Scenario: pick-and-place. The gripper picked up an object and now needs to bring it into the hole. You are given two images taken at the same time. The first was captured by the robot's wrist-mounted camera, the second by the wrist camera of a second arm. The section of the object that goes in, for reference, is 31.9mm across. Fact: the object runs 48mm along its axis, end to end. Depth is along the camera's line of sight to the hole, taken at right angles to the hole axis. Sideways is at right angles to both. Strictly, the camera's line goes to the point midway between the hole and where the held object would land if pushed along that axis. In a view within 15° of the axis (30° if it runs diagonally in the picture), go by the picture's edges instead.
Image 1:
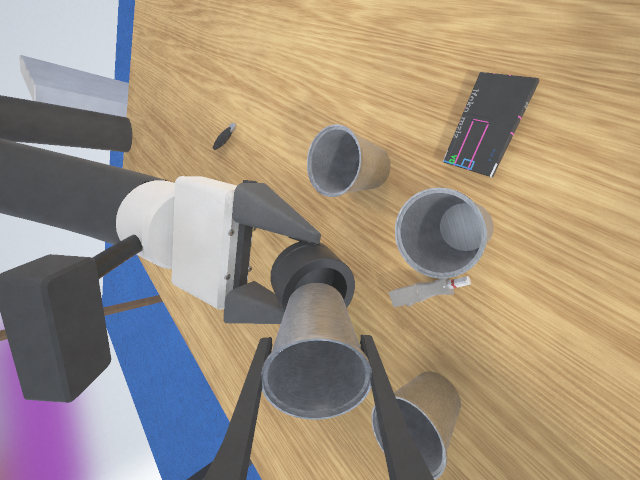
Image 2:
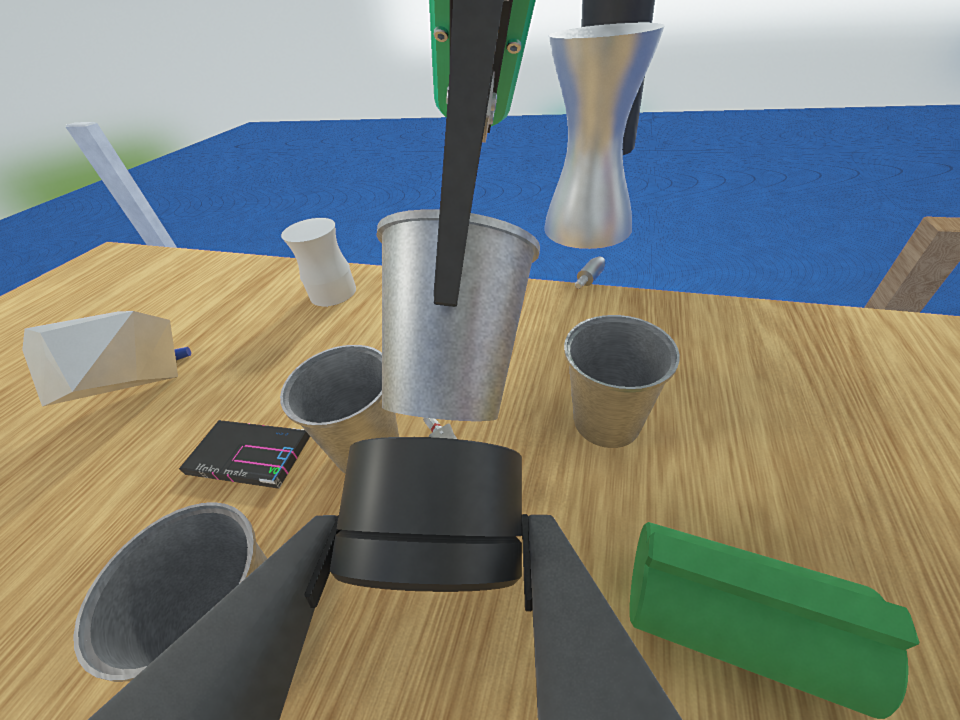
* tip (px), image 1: [316, 306]
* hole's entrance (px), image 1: [320, 294]
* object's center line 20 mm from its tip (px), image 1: [316, 332]
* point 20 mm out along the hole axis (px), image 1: [333, 313]
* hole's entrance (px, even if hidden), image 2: [437, 453]
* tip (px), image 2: [440, 411]
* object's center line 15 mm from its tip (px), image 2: [446, 358]
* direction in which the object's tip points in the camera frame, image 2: [-0.11, 0.99, -0.06]
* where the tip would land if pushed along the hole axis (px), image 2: [437, 449]
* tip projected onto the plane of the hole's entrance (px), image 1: [309, 297]
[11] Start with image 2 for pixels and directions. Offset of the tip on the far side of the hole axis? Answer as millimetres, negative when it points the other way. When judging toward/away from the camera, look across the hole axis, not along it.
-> -7
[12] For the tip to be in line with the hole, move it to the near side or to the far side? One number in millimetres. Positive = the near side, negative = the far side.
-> -7
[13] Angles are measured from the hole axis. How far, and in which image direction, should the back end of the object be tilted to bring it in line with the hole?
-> 2° to the left
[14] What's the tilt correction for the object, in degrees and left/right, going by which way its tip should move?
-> 2° right
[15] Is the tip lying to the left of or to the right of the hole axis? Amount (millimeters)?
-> 0 mm
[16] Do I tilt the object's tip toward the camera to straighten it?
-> Yes.
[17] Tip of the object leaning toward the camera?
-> No
